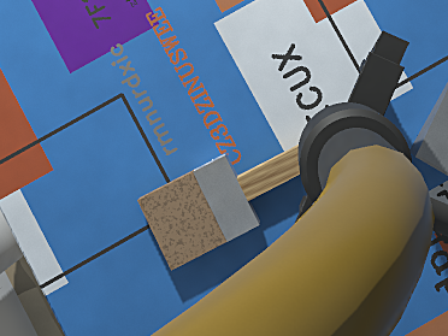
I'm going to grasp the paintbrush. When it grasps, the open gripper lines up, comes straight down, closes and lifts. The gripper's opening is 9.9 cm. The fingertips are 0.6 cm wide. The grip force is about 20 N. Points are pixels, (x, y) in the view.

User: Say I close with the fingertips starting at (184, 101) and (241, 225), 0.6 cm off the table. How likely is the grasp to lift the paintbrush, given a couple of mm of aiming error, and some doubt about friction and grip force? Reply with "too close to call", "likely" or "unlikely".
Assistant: unlikely
